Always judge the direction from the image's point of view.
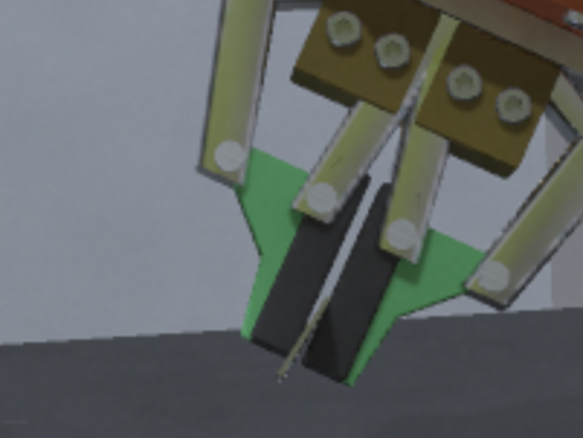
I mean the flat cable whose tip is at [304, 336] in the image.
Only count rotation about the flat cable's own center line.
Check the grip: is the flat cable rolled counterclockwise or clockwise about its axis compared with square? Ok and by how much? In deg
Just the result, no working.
Clockwise, 7.9 deg

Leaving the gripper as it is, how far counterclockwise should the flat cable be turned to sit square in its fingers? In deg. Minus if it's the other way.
7.9
